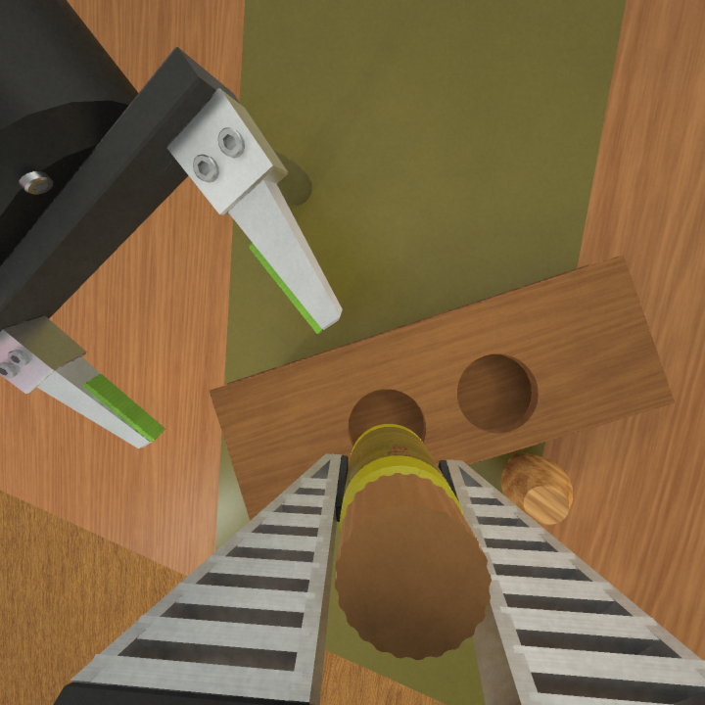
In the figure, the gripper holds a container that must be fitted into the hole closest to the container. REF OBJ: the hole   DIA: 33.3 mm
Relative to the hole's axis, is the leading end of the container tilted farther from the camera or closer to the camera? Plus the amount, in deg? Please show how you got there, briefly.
Leading end at [389, 460]
50 mm back along its center line: [410, 576]
If it were straight, that would be at [411, 575]
The difference has a component of 0.7 px farther from the camera
At about 6.34 px/mm, that's 0.7 / 6.34 = 0.1 mm
Its back end leans asin(0.1 / 50) = 0° that way
=> 0 deg

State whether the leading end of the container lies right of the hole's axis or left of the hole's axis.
left

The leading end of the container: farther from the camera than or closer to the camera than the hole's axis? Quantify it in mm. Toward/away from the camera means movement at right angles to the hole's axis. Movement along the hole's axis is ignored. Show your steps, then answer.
Leading end at [389, 460], hole at [386, 428]
Gap along the axis ≈ 28.9 mm
Pushed straight in, it lands at [384, 436]
Its miss has a component of 7.6 px farther from the camera
Scale that way ≈ 2.35 px/mm
Offset = 7.6 / 2.35 = 3.2 mm
=> 3.2 mm farther
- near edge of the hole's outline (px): [378, 390]
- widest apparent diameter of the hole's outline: 79 px
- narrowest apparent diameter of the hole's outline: 77 px
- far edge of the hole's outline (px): [395, 466]
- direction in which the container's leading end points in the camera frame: [0.05, 0.00, 1.00]
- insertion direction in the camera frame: [0.05, 0.00, 1.00]
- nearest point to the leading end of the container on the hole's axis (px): [392, 450]
